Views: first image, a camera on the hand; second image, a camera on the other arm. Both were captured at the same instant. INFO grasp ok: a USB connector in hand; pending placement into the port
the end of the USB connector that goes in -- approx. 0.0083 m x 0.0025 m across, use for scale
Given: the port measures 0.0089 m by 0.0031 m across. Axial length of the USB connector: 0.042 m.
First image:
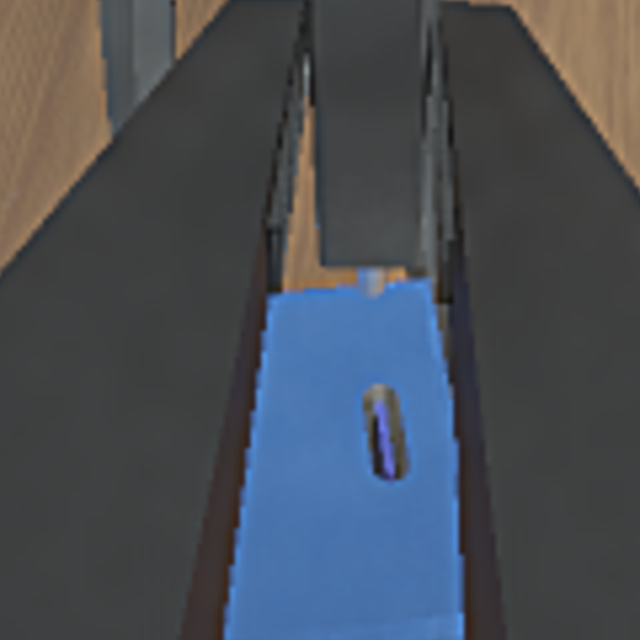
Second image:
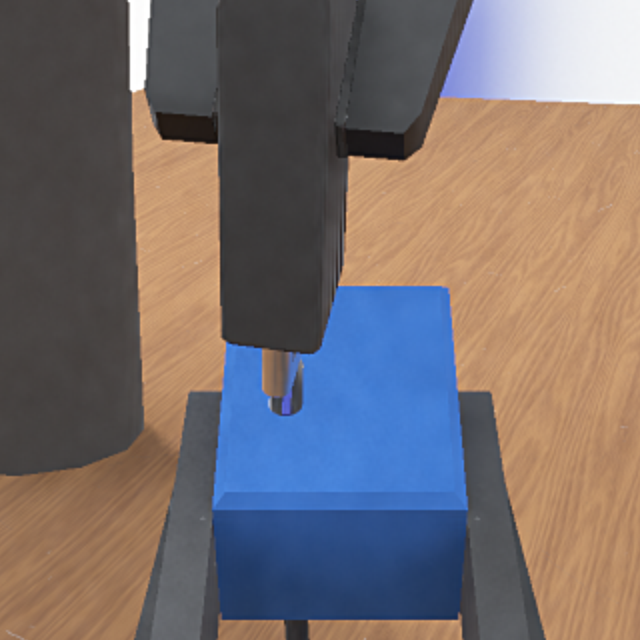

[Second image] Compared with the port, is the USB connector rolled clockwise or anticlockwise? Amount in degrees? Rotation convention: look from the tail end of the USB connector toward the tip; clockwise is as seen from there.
9 degrees clockwise
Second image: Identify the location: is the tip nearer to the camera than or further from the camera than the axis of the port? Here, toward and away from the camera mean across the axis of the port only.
nearer
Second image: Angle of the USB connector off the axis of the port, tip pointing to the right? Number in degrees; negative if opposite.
-2
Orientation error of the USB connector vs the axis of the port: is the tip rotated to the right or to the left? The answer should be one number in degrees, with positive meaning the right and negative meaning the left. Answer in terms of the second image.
-2
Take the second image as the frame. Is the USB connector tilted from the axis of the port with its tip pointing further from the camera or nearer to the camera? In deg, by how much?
1 degree nearer
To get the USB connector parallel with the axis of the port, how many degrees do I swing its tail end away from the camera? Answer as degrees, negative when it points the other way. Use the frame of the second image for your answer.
-1
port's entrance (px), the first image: [385, 431]
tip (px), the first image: [371, 256]
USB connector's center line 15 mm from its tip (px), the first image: [371, 139]
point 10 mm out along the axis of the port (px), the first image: [390, 361]
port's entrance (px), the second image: [286, 384]
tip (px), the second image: [283, 369]
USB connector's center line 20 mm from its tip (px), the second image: [286, 170]
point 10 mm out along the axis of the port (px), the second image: [284, 302]
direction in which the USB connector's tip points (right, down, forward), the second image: [-0.04, 0.75, 0.66]
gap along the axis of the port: 10.4 mm
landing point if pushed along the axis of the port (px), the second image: [285, 456]
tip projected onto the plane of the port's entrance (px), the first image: [368, 330]
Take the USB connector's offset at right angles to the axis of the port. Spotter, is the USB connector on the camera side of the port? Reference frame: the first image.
No
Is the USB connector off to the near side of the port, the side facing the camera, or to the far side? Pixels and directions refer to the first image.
far
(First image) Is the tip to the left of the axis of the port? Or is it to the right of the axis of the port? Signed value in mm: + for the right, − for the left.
-2.0
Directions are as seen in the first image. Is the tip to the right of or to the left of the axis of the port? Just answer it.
left
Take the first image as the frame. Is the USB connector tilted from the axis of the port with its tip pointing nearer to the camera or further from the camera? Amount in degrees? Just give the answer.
2 degrees further
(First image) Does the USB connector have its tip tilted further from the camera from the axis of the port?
yes
